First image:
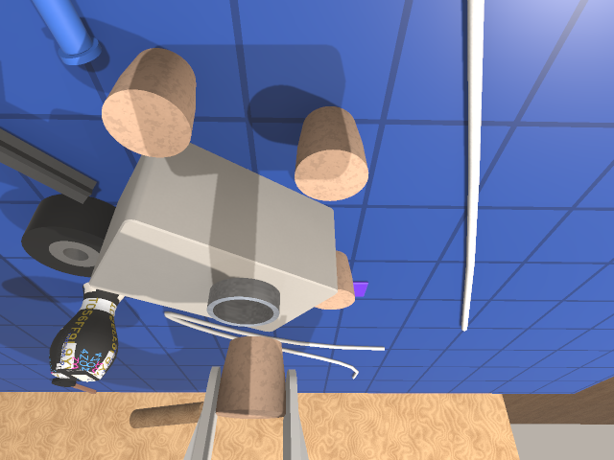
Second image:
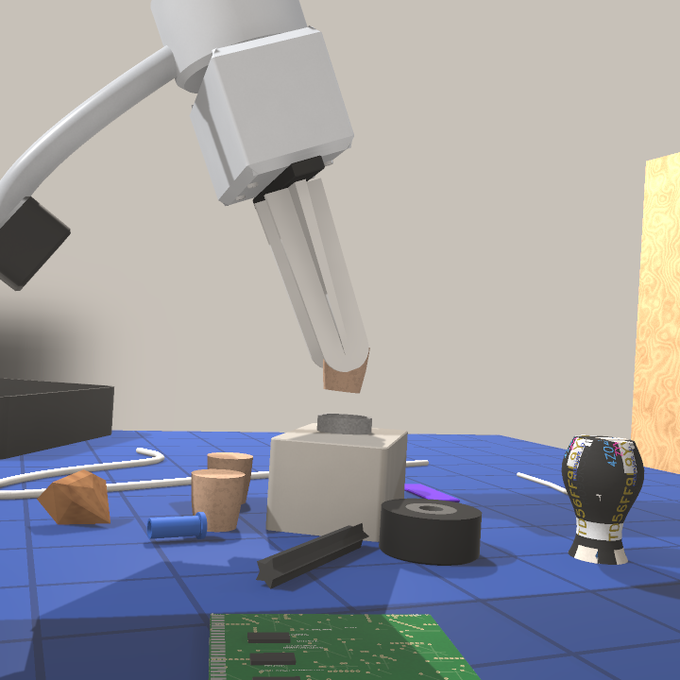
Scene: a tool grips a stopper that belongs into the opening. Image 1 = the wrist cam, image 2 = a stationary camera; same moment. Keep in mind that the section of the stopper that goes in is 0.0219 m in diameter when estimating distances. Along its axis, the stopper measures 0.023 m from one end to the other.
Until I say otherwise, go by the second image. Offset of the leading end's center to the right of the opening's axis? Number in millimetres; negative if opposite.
-2.4
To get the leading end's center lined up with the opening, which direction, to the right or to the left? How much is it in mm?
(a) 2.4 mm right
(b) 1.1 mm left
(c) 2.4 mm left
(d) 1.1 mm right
a
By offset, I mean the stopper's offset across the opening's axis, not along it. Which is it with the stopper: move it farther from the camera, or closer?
Move it closer to the camera, 5.0 mm.
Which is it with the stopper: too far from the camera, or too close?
Too far from the camera, 5.0 mm.
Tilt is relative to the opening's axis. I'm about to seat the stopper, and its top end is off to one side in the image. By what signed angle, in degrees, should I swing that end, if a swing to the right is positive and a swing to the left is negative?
-3.6°
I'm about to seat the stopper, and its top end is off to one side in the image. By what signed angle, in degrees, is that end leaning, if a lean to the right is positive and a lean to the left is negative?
3.6°
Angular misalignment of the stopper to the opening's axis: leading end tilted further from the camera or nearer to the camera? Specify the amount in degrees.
Nearer, 1.5°
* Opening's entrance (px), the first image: (243, 312)
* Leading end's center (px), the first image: (255, 343)
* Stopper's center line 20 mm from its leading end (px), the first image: (251, 404)
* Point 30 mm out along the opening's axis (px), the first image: (235, 396)
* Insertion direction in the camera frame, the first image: [0.00, -0.81, 0.58]
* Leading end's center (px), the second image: (341, 391)
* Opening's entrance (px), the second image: (345, 416)
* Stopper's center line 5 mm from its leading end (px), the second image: (342, 381)
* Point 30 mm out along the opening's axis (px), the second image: (348, 355)
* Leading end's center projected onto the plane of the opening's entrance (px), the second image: (340, 414)
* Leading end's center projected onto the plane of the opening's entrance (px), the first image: (258, 312)
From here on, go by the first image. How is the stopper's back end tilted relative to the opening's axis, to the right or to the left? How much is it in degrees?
Right, 0.4°
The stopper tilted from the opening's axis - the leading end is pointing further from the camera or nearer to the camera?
Nearer
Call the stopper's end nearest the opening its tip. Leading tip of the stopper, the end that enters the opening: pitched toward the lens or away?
Toward the lens
